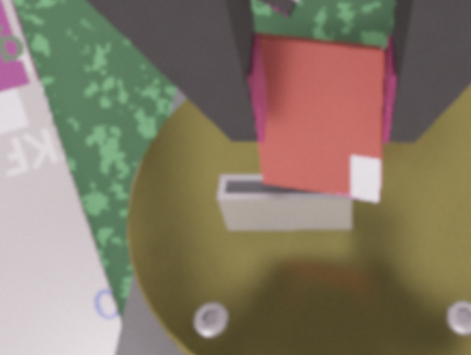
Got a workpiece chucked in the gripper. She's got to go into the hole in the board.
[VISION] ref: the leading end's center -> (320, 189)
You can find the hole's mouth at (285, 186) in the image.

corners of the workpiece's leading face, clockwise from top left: (266, 177), (380, 195), (378, 202), (262, 183)
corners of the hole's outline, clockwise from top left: (226, 179), (346, 179), (346, 193), (224, 193)
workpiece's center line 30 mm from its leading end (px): (316, 51)
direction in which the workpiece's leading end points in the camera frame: [-0.01, 0.84, 0.55]
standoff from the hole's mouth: 4.3 mm
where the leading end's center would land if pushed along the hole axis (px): (321, 200)
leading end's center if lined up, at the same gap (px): (284, 175)
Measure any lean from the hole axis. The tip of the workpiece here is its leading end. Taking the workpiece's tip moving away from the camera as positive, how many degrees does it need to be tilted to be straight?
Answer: 20°
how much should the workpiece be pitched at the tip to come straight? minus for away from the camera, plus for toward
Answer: -20°
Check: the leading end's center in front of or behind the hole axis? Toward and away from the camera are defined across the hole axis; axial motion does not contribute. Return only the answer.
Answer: in front
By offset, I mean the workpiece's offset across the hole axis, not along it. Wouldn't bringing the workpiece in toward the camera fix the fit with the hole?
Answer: No
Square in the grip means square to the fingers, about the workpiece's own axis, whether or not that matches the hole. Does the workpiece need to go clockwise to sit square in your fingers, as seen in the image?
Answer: No
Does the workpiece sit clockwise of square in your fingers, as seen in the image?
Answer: Yes
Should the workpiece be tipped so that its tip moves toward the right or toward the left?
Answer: Its tip should move toward the right.
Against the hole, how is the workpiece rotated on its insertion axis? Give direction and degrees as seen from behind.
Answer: Clockwise 15°
